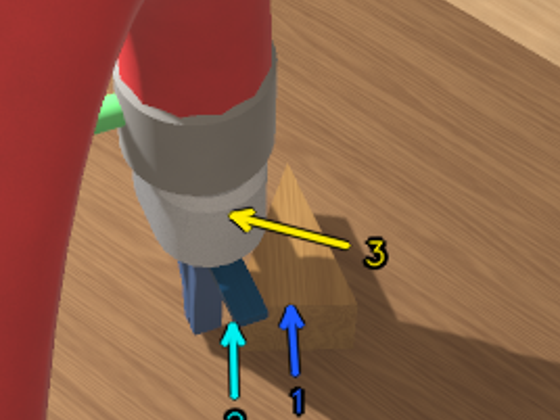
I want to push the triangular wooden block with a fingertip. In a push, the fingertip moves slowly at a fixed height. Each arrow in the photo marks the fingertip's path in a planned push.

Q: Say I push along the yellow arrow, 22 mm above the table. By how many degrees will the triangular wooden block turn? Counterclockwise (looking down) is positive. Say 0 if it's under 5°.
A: 40
